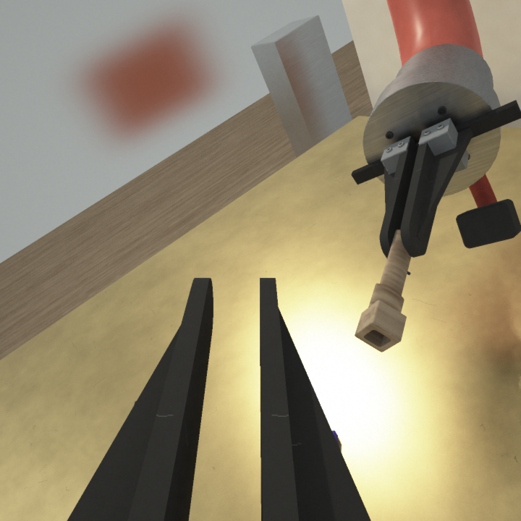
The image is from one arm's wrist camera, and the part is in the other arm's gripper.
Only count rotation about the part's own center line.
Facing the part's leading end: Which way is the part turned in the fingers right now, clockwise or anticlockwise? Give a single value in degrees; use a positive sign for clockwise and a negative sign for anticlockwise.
-28

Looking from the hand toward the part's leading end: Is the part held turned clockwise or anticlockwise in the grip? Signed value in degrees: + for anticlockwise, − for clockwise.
-28
